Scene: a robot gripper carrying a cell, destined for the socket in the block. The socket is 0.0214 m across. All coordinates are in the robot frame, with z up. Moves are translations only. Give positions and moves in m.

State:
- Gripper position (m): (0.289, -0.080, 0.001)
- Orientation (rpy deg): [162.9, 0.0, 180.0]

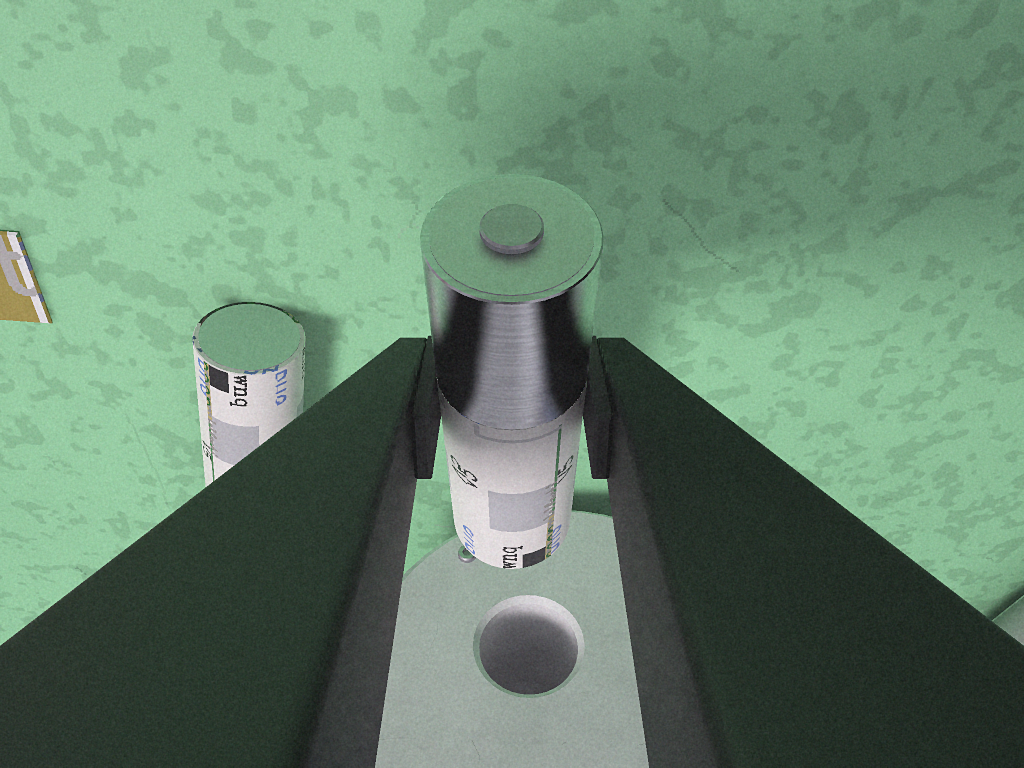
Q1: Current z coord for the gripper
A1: 0.001
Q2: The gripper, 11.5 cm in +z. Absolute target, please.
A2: (0.289, -0.080, 0.116)
